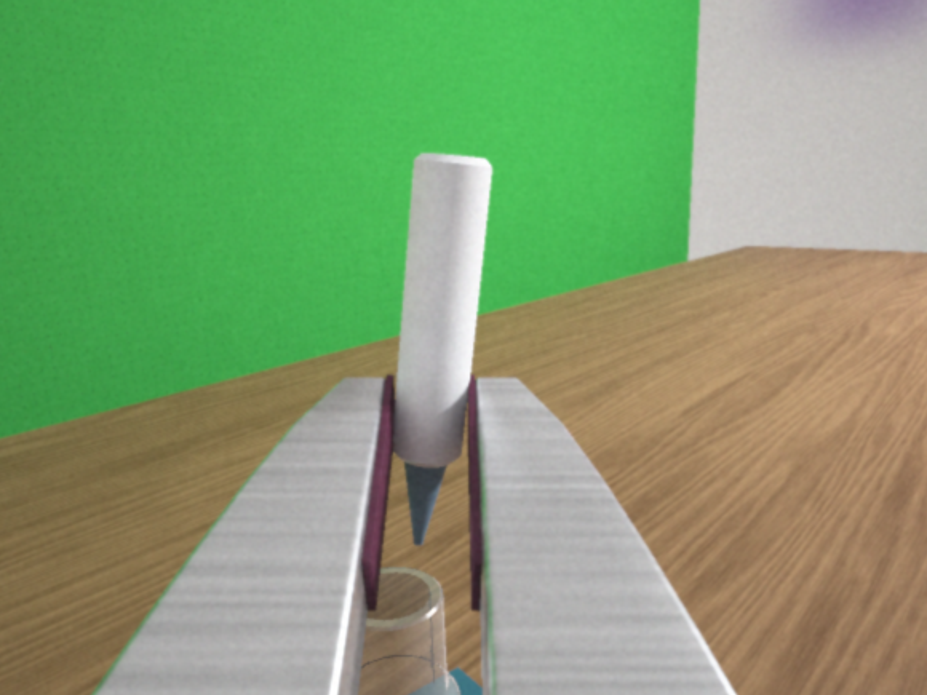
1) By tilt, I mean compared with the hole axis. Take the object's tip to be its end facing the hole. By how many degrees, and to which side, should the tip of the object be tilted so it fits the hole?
8° to the right
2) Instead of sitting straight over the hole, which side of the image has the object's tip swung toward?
Left
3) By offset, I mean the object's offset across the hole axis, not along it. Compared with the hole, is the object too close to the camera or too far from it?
Too far
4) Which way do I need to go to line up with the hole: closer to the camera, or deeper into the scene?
Closer to the camera.
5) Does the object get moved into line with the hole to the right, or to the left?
left
